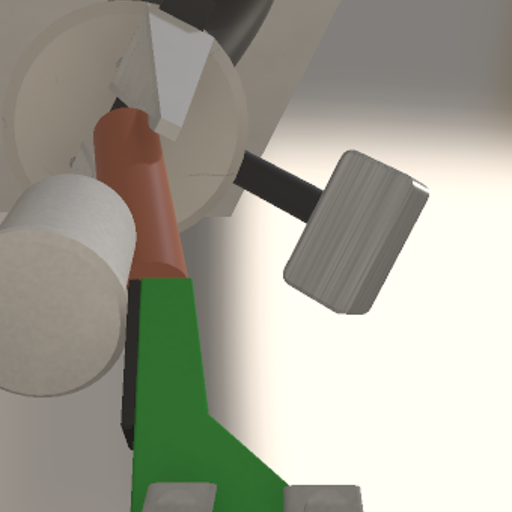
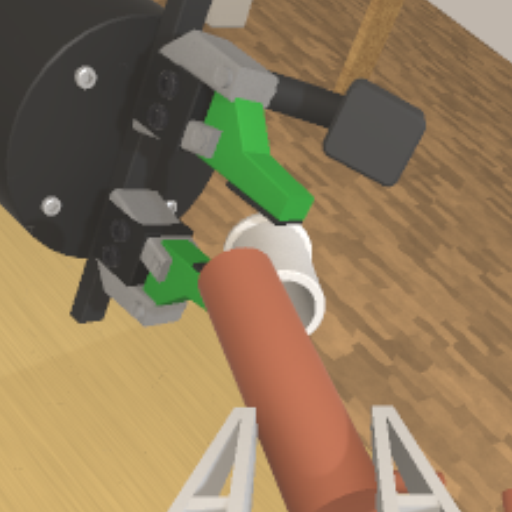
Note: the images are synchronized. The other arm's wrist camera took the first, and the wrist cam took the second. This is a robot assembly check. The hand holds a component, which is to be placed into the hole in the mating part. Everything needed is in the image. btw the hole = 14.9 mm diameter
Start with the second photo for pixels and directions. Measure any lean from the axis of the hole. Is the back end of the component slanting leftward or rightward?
It slants rightward.
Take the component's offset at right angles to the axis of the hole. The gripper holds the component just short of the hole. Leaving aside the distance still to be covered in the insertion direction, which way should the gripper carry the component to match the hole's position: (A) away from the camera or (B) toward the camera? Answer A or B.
A
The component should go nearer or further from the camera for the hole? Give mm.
Further, 17.3 mm.
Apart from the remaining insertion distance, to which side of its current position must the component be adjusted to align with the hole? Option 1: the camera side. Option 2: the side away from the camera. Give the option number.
2
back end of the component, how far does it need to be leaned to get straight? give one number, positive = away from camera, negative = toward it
-18°
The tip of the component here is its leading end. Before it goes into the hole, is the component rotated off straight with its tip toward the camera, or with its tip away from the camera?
It's rotated with its tip toward the camera.
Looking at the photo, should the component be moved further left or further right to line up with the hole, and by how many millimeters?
Further right, 7.7 mm
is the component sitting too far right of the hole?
no
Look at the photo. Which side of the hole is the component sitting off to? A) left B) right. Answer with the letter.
A
